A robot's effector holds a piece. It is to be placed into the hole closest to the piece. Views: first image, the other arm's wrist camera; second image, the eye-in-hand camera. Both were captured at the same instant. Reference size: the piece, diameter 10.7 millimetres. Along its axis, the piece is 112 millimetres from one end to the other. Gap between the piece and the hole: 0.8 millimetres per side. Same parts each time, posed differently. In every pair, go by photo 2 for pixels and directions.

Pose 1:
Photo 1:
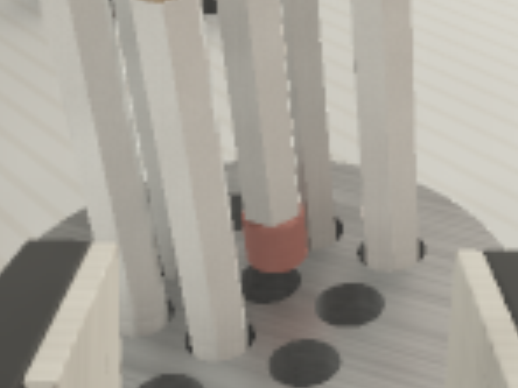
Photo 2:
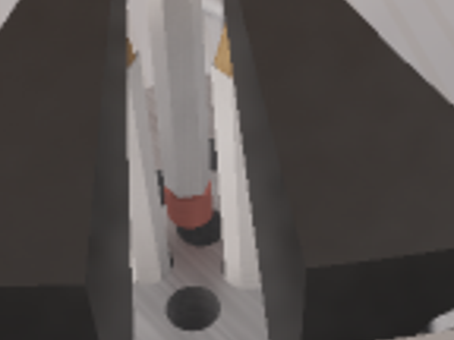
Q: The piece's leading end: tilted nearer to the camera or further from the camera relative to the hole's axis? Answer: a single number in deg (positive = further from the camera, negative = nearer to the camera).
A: -3.4
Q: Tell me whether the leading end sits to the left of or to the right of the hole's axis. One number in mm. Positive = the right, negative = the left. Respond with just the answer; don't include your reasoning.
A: -2
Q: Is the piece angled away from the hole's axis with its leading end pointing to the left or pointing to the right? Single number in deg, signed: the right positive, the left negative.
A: -1.2
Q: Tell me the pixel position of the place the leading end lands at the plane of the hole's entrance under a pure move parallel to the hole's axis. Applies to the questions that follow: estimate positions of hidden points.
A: [191, 225]

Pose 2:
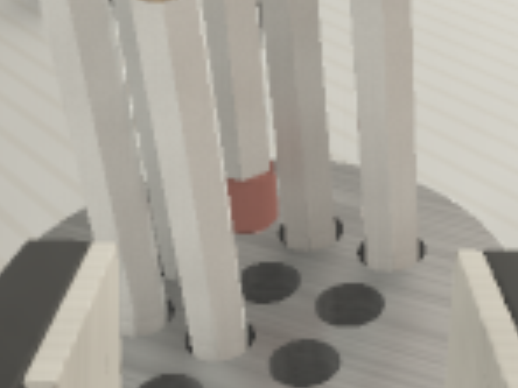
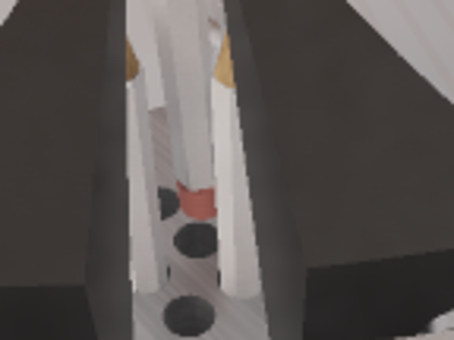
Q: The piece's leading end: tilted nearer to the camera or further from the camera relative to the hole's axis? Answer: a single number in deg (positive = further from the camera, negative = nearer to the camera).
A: 1.4
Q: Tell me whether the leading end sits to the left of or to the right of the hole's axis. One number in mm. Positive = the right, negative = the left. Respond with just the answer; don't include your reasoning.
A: 2
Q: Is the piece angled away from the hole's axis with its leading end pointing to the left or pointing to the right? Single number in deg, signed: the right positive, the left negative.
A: 2.1
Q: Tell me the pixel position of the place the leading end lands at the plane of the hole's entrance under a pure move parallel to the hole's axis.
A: [205, 241]

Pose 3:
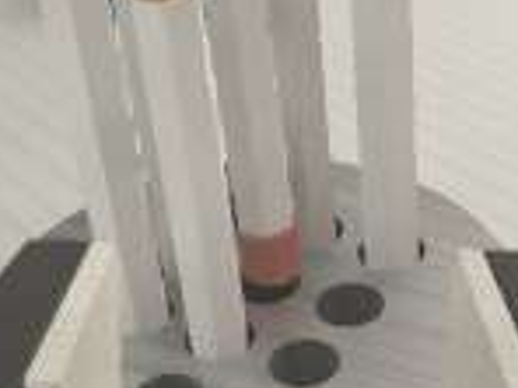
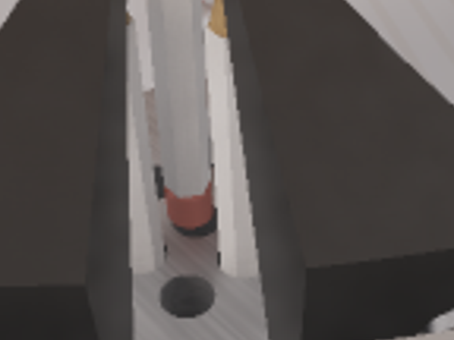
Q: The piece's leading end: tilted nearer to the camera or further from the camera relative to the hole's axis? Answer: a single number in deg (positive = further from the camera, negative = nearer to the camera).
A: 1.4
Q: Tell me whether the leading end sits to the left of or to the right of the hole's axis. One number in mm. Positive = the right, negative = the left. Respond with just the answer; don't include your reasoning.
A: -1
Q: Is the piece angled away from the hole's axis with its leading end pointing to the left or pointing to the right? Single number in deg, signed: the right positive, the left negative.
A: -0.7
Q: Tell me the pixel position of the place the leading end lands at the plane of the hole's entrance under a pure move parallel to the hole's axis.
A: [190, 219]
